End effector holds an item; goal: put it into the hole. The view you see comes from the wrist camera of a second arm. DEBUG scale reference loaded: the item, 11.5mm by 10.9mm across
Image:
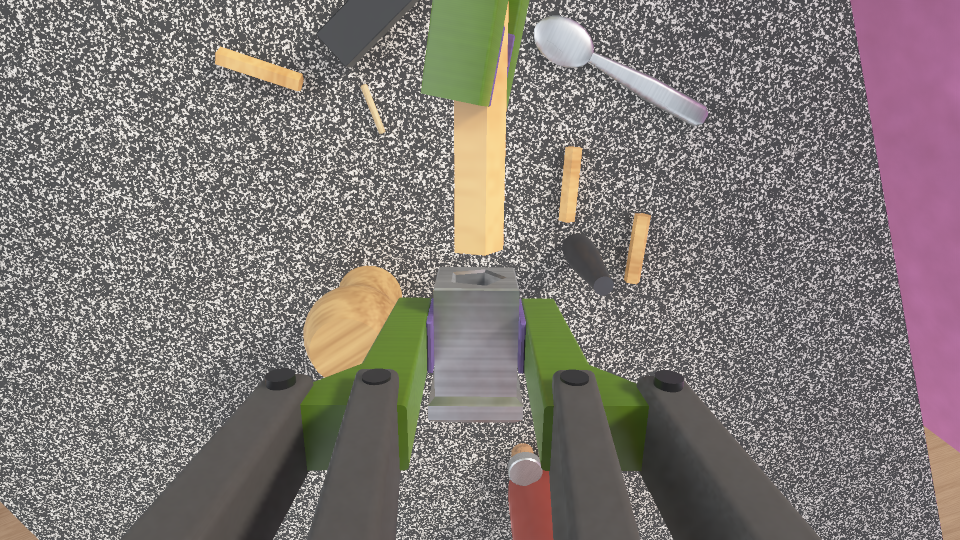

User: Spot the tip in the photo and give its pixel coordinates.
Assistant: (476, 249)
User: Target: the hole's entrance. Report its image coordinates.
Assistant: (476, 277)
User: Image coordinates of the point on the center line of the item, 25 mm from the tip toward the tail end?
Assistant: (477, 135)
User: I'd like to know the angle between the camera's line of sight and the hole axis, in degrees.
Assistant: 73 deg
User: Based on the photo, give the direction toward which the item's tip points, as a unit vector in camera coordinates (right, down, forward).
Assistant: [-0.01, 0.96, 0.29]
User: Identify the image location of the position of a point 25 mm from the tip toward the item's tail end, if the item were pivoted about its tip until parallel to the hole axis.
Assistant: (477, 135)
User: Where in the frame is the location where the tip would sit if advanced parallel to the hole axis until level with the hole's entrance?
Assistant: (476, 277)
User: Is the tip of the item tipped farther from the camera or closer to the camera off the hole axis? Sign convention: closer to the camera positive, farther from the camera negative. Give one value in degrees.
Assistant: 0
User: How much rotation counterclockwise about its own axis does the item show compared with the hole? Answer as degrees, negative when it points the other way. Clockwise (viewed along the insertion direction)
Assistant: 0
